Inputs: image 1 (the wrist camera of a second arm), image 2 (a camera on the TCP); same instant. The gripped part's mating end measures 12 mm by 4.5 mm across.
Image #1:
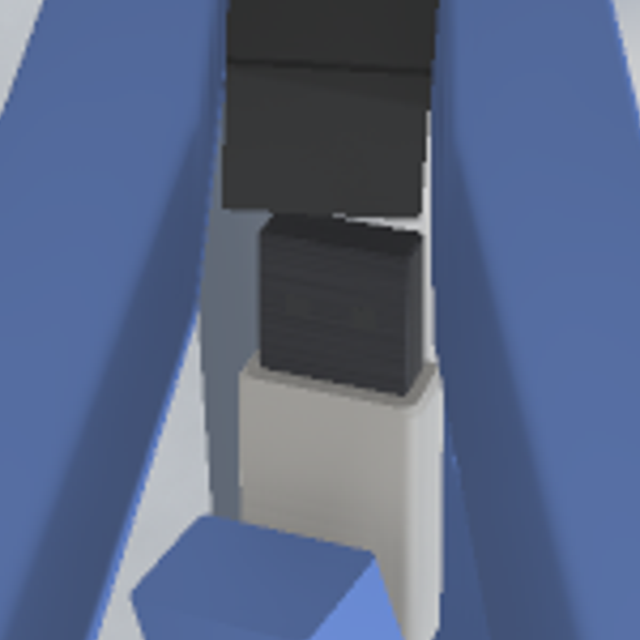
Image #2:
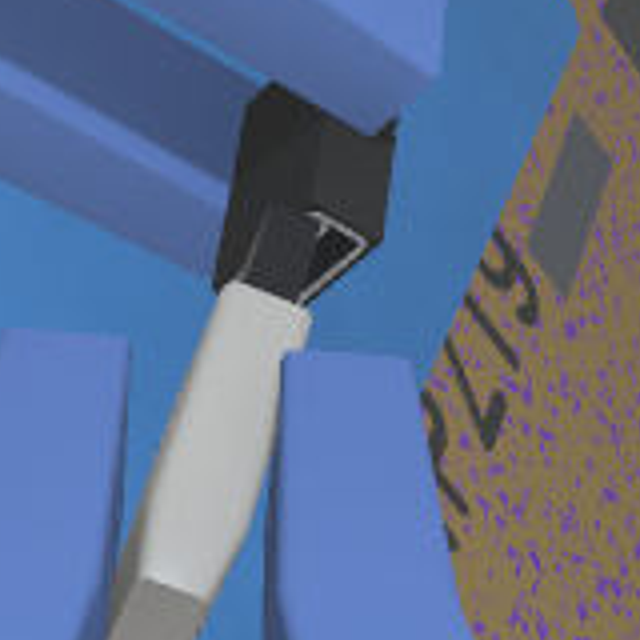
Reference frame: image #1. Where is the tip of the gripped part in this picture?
(341, 232)
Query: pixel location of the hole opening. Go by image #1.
(322, 185)
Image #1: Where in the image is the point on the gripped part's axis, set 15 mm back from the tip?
(341, 402)
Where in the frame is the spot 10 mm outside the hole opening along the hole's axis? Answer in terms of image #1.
(316, 288)
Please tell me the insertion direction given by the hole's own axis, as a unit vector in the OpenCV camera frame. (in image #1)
[0.06, -0.87, -0.49]
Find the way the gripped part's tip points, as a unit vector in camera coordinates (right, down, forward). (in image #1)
[0.00, -0.93, -0.36]
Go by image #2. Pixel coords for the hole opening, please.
(295, 266)
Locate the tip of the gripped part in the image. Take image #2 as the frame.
(275, 259)
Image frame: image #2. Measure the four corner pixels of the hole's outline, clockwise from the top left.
(231, 289), (315, 215), (361, 243), (276, 315)
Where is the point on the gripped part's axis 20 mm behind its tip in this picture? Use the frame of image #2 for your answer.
(222, 422)
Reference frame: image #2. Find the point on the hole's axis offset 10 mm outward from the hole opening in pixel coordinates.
(281, 355)
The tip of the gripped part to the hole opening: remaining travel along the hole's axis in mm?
2.1 mm
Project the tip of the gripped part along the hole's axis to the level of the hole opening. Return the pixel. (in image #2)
(278, 241)
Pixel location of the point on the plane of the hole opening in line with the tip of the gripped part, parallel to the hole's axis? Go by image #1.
(342, 209)
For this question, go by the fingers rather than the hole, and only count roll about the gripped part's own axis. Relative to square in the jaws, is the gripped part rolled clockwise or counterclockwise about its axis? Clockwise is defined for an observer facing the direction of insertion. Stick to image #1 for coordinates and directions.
clockwise
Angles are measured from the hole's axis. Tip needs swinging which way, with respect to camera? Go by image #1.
Toward the camera.
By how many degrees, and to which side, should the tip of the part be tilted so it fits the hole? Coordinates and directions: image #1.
3.1° to the right
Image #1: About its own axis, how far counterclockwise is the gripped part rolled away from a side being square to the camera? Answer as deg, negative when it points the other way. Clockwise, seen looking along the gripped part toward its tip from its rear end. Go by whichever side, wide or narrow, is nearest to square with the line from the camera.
20.0
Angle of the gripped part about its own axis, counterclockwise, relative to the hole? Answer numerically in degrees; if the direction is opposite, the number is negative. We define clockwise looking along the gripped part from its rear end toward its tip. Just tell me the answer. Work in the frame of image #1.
18.6
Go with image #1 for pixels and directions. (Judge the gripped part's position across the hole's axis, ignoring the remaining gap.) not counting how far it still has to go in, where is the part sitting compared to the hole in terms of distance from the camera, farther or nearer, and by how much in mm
nearer, 2.9 mm
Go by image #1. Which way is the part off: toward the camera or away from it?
Toward the camera, 2.9 mm.
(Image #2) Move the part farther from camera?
Yes
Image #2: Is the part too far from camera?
No
